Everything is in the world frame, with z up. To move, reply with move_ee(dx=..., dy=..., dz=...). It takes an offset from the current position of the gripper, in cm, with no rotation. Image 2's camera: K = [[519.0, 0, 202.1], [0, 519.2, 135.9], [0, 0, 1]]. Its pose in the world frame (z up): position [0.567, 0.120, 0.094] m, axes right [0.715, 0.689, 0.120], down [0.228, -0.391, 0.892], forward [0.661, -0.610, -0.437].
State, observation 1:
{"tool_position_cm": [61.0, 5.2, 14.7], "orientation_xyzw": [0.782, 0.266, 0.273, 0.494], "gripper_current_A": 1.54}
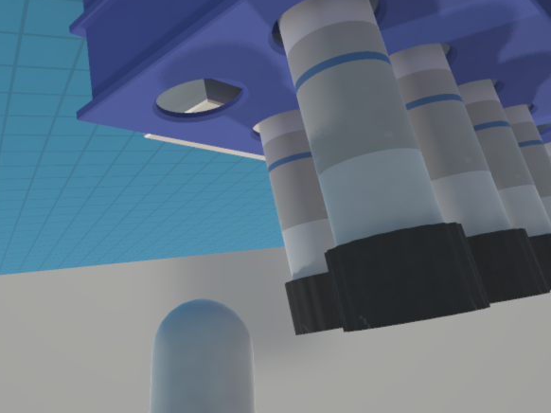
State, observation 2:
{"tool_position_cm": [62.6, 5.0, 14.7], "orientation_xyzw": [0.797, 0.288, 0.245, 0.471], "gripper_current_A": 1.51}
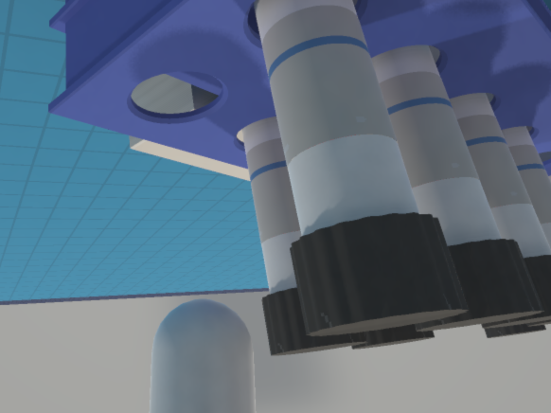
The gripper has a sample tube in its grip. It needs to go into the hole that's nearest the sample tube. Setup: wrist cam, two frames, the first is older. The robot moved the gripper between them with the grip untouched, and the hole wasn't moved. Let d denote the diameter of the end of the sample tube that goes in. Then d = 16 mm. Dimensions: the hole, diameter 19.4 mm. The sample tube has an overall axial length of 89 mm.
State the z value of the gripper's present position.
14.7
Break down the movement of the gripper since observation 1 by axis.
[1.6, -0.2, 0.0]
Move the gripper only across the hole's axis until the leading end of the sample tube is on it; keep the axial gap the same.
move_ee(dx=0.3, dy=-0.4, dz=0.0)
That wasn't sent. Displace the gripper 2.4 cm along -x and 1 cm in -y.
move_ee(dx=-2.4, dy=-1.0, dz=0.0)
